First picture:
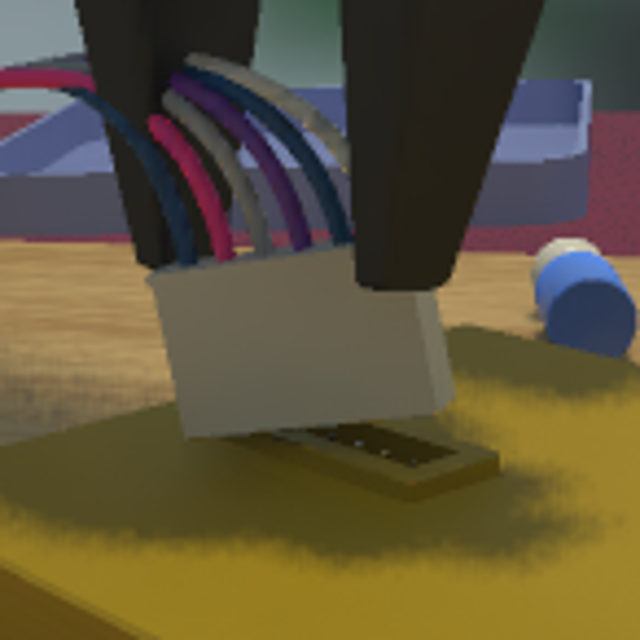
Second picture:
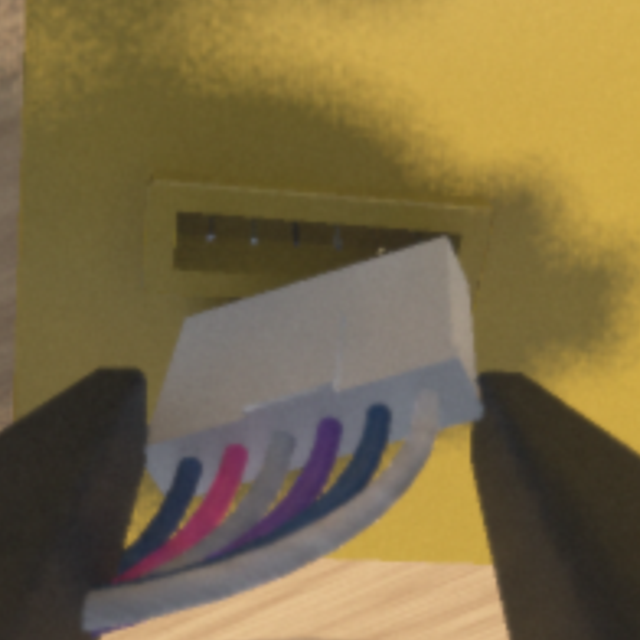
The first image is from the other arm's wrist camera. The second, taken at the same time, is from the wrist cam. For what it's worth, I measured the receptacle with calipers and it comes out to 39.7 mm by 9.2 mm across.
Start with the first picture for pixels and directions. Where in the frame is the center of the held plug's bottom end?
(318, 419)
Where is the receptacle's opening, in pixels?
(344, 430)
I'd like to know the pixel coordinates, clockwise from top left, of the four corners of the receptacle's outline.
(237, 410), (284, 397), (461, 452), (411, 467)
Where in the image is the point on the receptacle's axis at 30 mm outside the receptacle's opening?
(334, 227)
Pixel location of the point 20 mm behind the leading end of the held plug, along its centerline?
(290, 283)
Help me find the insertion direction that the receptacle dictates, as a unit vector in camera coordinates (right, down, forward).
[0.06, 0.97, 0.22]
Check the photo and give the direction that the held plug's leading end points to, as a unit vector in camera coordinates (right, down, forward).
[0.20, 0.97, 0.15]
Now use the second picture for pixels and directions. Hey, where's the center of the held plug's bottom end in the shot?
(324, 300)
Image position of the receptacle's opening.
(318, 251)
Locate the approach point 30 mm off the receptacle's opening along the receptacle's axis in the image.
(334, 393)
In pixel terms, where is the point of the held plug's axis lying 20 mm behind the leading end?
(310, 404)
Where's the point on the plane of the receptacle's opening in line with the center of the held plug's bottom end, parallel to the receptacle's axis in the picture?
(322, 287)
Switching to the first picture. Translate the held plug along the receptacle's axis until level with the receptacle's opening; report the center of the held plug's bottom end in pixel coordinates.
(319, 441)
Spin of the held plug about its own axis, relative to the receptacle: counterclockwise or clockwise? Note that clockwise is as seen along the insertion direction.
Counterclockwise
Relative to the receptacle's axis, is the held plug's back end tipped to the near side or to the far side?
Far side
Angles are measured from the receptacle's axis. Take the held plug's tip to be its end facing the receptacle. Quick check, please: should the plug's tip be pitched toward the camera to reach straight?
No
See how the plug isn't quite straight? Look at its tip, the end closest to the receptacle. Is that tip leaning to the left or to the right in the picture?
Right
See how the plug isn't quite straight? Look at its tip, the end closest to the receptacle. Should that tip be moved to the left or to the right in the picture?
Left
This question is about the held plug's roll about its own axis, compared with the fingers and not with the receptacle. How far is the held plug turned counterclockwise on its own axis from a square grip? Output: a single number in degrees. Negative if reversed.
24.5
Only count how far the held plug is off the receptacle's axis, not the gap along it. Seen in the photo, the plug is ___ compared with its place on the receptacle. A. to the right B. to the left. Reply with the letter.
B
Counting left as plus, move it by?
-3.6 mm
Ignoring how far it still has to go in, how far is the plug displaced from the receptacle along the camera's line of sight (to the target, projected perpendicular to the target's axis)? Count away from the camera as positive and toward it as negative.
-4.7 mm
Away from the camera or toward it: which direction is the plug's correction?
Away from the camera.
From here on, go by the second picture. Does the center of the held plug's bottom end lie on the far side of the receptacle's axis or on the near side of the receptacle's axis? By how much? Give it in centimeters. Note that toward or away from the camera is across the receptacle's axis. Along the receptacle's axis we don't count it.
Far side, 0.59 cm
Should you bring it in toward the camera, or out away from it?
In toward the camera
